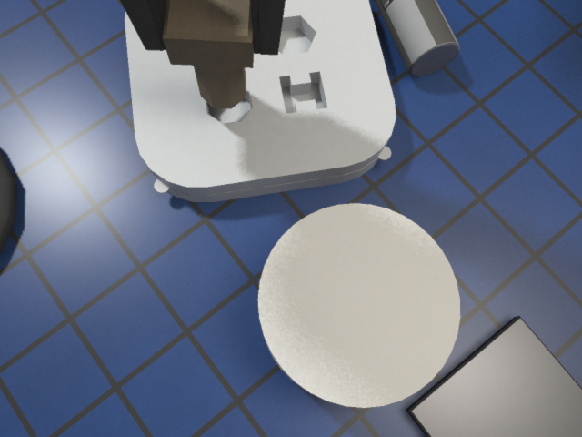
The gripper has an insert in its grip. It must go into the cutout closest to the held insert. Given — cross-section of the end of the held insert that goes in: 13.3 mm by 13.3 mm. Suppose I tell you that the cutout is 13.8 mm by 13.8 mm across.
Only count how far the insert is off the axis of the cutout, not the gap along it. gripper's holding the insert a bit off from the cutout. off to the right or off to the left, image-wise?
to the left
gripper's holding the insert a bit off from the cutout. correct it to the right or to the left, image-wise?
to the right
